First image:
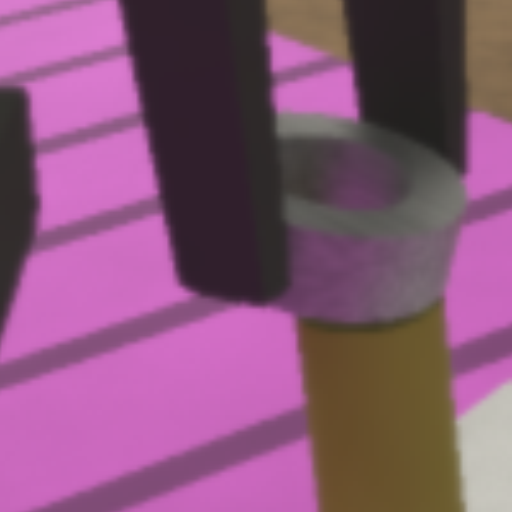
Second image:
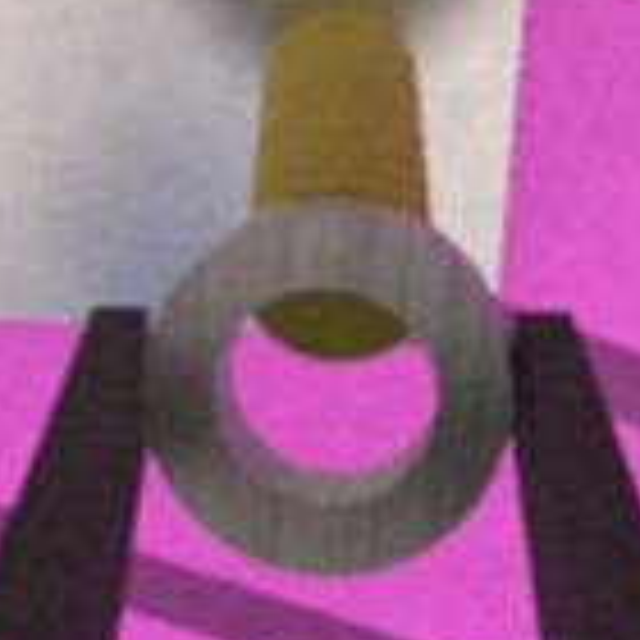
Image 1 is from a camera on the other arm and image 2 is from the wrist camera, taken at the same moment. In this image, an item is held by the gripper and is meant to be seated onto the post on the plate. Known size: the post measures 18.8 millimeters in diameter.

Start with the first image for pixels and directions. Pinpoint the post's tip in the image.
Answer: (368, 300)
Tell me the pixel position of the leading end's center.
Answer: (317, 253)
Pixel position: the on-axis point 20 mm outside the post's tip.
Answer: (351, 150)
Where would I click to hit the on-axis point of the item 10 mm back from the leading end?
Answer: (332, 183)
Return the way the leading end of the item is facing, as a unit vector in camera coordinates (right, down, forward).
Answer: [-0.21, 0.90, 0.39]
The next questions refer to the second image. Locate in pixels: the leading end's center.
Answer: (337, 370)
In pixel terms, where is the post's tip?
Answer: (340, 277)
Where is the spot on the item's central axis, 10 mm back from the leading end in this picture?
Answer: (326, 394)
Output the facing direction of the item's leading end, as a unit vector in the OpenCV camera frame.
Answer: [0.10, -0.19, 0.98]
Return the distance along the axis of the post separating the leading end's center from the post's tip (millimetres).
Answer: 5.1
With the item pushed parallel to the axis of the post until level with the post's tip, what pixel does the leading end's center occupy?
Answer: (337, 344)
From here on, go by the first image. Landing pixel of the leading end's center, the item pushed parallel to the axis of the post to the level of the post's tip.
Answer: (321, 291)
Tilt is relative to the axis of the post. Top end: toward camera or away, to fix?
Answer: away
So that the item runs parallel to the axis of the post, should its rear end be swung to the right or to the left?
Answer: Left
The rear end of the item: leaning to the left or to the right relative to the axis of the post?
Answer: Right
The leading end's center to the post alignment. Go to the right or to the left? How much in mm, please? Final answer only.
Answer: 5.6 mm right
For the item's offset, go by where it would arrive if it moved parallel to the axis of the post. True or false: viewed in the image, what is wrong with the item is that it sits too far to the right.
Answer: False
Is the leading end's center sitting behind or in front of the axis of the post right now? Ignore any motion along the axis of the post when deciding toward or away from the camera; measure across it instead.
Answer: Behind
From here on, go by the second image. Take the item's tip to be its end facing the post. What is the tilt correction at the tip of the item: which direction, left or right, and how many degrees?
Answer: Left, 5°
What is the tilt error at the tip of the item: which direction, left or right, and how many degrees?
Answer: Right, 5°
